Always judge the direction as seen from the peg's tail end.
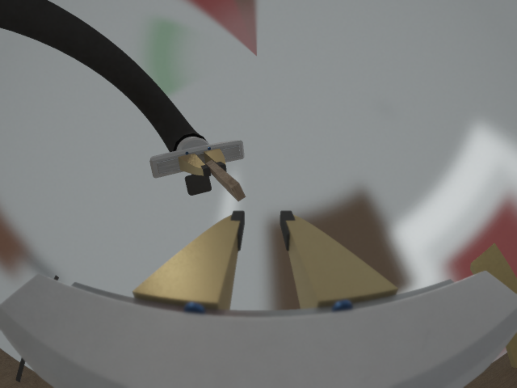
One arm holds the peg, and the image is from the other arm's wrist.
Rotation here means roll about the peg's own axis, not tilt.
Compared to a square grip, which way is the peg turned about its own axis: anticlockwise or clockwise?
Clockwise
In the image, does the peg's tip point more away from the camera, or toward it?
Toward
